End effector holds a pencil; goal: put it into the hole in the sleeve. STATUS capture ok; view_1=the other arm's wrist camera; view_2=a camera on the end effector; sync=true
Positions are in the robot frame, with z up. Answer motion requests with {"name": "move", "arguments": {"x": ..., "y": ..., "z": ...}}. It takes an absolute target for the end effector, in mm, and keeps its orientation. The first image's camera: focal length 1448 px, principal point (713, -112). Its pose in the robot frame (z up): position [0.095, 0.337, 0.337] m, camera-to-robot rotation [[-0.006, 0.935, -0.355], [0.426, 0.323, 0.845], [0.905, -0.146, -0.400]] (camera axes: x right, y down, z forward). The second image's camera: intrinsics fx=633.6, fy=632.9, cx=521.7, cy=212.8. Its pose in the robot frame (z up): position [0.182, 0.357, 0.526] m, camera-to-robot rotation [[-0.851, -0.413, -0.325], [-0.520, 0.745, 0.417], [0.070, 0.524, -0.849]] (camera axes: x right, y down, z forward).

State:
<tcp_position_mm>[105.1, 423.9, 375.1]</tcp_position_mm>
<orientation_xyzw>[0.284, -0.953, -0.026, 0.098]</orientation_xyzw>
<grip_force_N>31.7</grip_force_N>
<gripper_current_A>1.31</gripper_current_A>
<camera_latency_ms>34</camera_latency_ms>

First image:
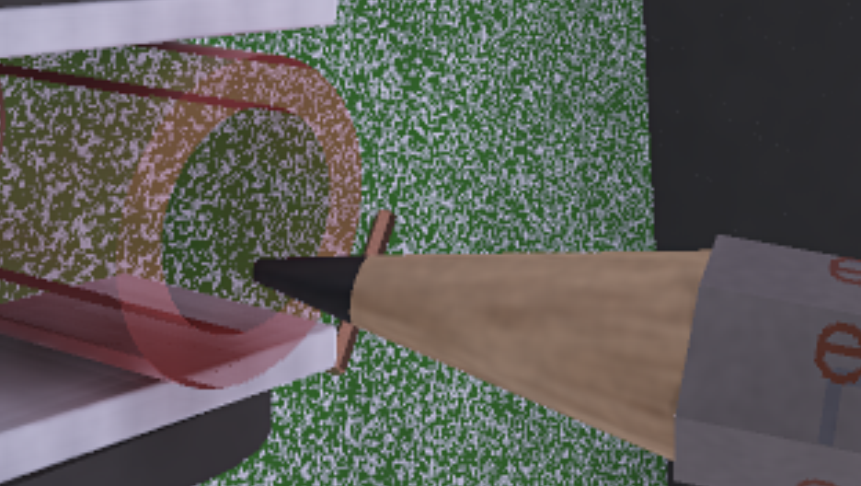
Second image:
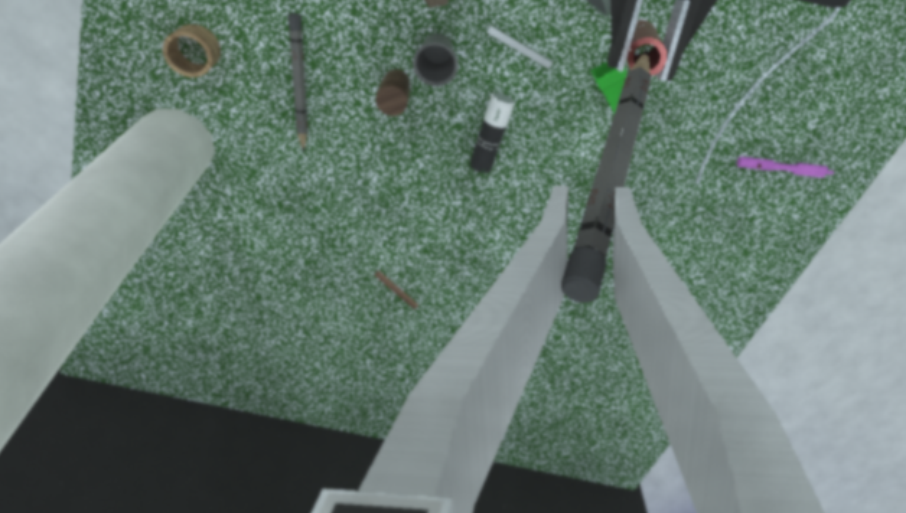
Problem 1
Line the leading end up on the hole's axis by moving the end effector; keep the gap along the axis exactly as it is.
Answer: {"name": "move", "arguments": {"x": 103.1, "y": 425.9, "z": 375.5}}
